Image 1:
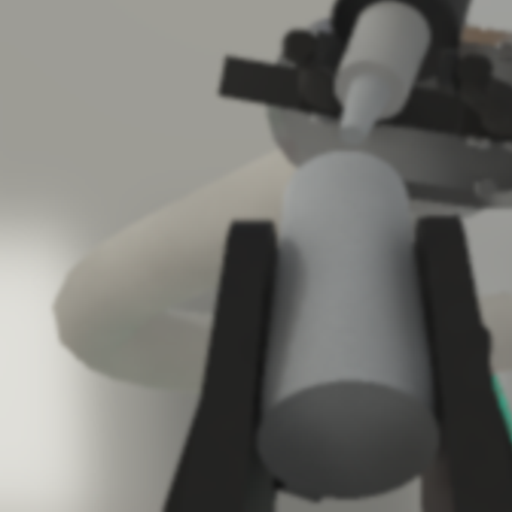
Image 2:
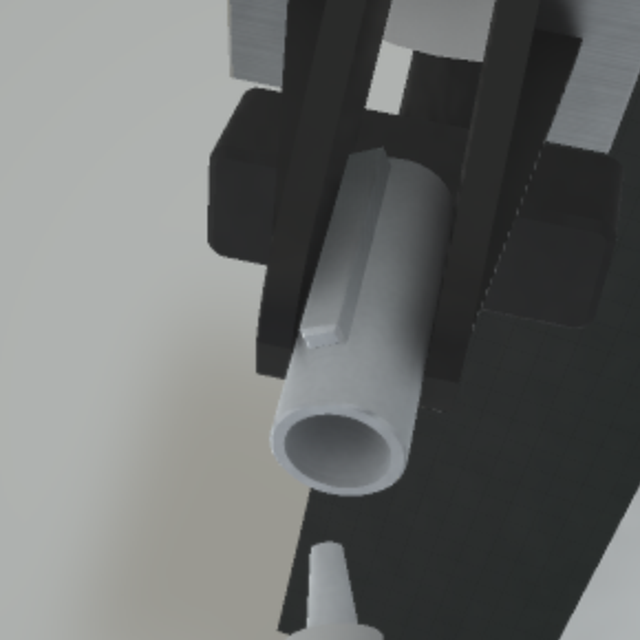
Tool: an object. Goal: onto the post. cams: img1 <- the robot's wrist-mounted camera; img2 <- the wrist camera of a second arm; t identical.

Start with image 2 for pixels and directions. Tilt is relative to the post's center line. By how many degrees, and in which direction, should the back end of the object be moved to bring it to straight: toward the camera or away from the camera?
14°, toward the camera
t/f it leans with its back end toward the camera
false
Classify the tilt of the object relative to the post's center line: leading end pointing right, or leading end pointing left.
Left
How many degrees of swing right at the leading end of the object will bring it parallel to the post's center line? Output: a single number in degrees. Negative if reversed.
+14
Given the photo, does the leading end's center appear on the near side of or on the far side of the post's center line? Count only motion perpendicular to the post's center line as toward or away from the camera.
Near side
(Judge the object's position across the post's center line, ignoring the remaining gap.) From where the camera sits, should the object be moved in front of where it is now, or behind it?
behind
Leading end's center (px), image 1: (345, 202)
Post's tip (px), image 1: (351, 135)
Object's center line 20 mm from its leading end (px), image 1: (346, 312)
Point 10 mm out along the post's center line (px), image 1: (327, 191)
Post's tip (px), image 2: (326, 548)
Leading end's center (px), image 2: (337, 452)
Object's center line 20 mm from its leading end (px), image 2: (371, 308)
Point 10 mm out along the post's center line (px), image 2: (319, 452)
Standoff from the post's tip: 8.6 mm
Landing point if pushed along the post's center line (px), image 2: (344, 536)
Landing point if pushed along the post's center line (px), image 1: (364, 153)
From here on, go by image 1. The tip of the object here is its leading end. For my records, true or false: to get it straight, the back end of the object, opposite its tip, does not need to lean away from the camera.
False
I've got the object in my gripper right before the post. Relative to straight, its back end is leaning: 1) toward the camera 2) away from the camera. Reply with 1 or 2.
1
